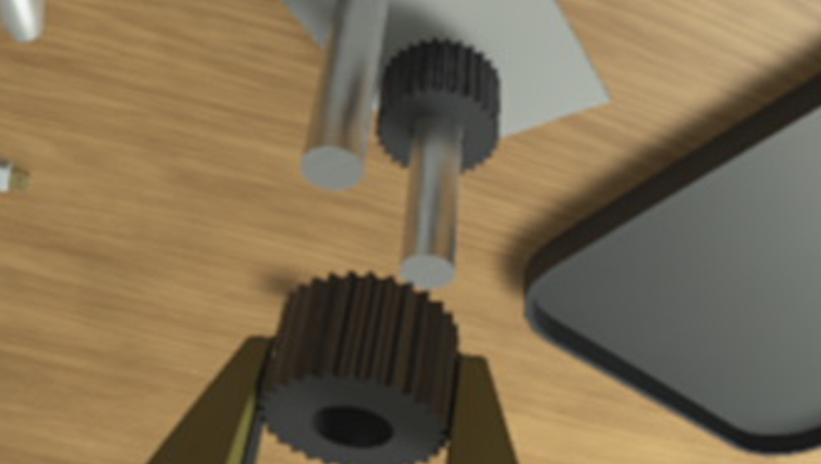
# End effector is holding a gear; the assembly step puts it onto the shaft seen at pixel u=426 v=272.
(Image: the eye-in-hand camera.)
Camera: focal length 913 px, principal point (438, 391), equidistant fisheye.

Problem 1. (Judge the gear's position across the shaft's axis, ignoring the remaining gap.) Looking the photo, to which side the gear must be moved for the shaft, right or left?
Right
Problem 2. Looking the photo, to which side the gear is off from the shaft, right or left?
Left
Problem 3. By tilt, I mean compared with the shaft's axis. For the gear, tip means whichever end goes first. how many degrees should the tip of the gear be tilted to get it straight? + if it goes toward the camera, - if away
+2°
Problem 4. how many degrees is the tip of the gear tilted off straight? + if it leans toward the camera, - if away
-2°
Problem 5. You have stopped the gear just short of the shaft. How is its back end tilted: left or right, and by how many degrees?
Left, 3°
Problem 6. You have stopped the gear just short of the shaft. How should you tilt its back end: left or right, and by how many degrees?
Right, 3°
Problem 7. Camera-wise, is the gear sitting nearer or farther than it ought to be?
nearer
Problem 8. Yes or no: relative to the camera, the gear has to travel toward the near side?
No
